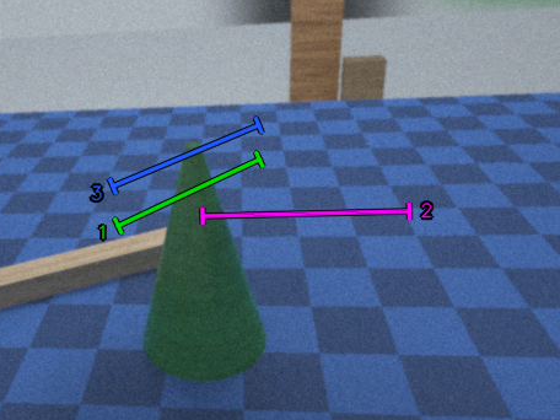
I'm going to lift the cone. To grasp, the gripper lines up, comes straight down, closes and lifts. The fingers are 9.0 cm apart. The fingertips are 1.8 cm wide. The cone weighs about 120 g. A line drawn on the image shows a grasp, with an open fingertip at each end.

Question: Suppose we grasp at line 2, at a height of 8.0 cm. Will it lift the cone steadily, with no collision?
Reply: No
